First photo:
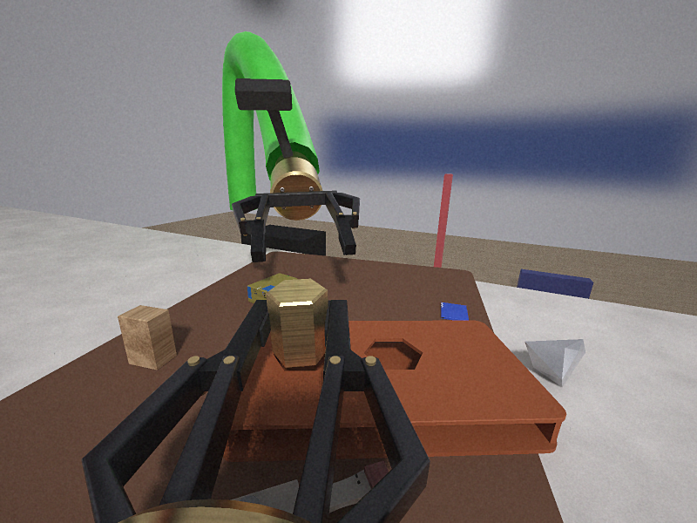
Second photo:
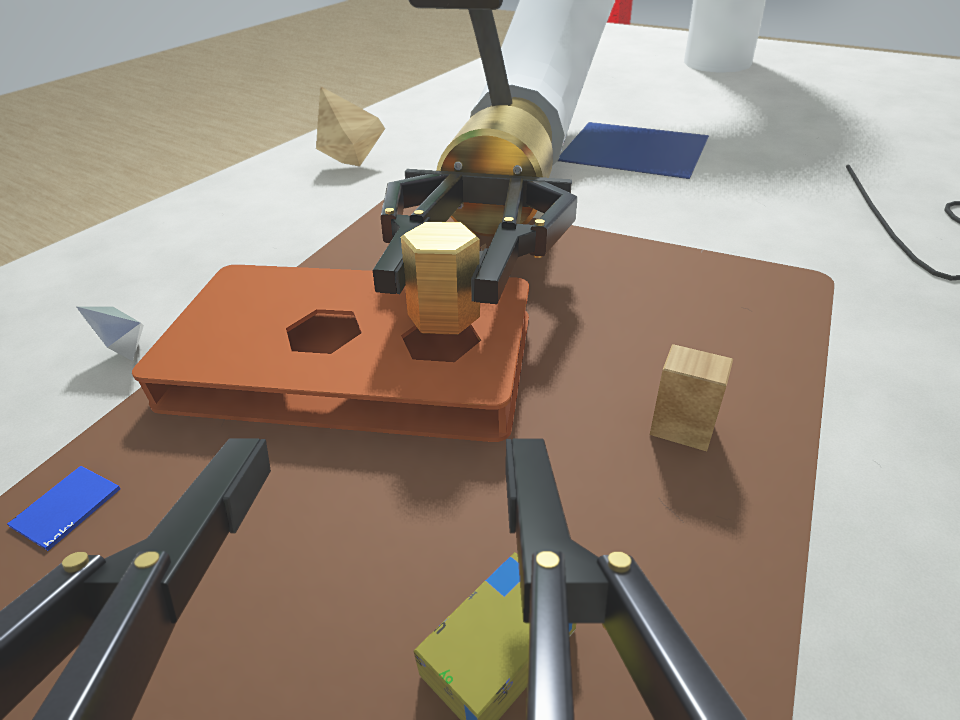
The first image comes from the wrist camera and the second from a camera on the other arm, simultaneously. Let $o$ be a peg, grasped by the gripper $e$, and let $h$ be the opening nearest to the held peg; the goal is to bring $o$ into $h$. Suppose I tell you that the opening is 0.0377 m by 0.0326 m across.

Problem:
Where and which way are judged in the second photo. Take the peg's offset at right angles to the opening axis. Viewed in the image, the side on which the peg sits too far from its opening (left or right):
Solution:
Right
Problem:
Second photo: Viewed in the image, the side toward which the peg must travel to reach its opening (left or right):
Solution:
Left
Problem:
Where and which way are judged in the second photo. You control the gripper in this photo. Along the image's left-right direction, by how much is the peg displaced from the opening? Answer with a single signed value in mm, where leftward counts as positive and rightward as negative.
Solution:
-2.3 mm
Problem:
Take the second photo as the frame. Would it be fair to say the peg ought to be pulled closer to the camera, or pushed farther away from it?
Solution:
pulled
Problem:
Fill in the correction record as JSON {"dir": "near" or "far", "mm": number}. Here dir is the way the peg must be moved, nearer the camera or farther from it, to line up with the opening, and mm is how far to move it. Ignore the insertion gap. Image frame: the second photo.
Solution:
{"dir": "near", "mm": 6.3}
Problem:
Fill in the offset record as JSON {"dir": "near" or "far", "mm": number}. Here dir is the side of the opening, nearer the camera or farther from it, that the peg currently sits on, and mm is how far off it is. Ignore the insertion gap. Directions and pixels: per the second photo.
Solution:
{"dir": "far", "mm": 6.3}
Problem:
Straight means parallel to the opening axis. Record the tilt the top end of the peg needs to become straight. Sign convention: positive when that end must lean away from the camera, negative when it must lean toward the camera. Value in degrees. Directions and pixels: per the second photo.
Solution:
-4°
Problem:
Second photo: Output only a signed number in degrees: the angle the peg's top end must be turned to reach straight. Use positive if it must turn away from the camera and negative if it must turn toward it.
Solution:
-4
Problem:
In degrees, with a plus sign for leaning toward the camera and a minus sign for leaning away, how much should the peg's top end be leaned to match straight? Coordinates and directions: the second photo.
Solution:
+4°
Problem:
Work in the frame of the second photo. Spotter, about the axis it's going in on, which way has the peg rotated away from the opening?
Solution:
Counterclockwise
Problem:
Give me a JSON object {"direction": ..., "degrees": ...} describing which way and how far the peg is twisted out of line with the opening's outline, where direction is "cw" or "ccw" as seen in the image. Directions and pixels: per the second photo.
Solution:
{"direction": "ccw", "degrees": 5}
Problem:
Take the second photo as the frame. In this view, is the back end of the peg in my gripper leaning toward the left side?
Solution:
No
